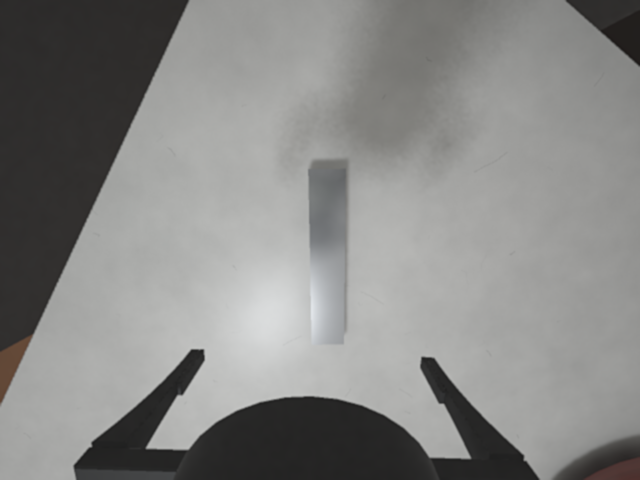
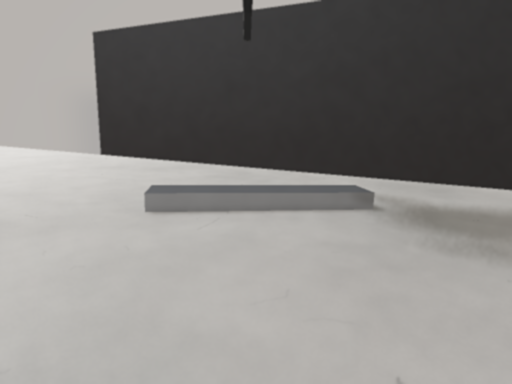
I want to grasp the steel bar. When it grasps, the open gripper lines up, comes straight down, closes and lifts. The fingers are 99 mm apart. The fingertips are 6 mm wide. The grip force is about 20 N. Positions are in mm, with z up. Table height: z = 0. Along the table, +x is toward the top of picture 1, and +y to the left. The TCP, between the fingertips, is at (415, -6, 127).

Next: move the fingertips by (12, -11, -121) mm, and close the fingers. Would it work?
Yes

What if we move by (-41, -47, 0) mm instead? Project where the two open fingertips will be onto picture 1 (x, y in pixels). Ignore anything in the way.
(307, 428) and (507, 434)

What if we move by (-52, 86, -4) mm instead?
(51, 438) and (244, 444)

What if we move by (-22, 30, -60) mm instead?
(200, 327) and (342, 332)

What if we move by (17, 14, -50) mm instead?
(213, 279) and (371, 285)
